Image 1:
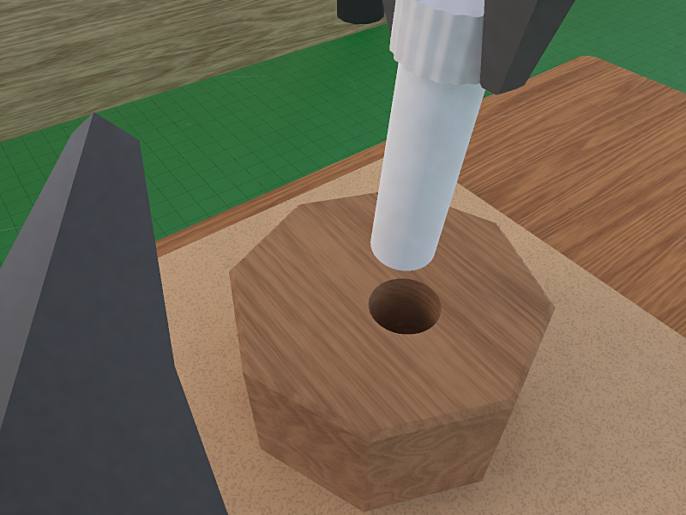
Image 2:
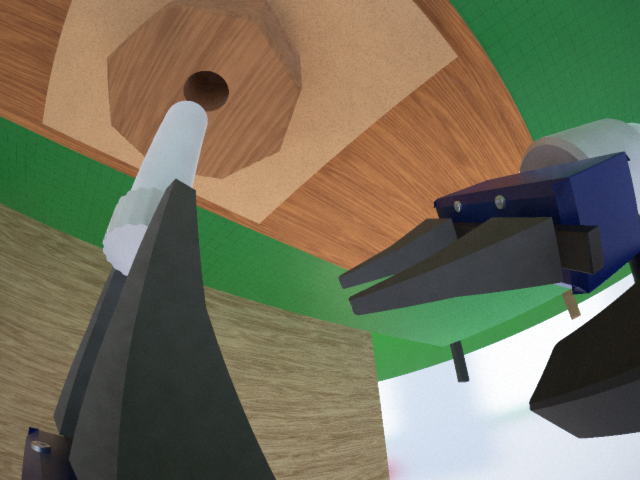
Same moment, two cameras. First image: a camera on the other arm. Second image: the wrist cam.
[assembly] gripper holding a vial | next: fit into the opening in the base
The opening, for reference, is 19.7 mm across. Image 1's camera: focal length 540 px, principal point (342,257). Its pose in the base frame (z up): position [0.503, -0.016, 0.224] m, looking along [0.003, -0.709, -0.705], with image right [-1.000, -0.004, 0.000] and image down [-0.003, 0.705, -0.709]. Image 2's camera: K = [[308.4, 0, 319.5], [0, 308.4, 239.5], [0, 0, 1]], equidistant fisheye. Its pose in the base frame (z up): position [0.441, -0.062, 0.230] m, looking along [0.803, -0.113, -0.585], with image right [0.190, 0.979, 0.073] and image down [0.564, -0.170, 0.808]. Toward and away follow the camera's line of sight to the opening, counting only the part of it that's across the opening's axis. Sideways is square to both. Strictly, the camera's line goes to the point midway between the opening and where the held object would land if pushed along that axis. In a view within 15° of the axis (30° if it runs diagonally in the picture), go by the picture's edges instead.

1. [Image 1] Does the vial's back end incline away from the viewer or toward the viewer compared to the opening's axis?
Toward
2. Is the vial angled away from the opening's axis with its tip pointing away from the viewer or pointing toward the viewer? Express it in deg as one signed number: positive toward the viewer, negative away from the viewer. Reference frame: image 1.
-6.0
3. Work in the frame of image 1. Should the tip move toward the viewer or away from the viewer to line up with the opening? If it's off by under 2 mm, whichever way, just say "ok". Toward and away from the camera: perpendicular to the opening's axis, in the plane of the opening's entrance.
Toward
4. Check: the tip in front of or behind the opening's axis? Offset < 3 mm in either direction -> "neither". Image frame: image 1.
Behind
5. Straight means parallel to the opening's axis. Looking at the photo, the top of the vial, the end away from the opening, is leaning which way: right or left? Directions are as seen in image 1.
right
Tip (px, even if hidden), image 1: (402,247)
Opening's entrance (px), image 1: (404,305)
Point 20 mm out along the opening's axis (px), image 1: (411,252)
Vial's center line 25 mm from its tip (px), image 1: (419,174)
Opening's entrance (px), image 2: (205,91)
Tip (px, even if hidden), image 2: (187,119)
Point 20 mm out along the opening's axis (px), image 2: (194,116)
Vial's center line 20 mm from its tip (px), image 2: (176,146)
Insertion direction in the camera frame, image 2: [-0.07, -0.81, 0.58]
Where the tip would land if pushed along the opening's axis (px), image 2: (197,98)
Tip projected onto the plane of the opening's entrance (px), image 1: (397,291)
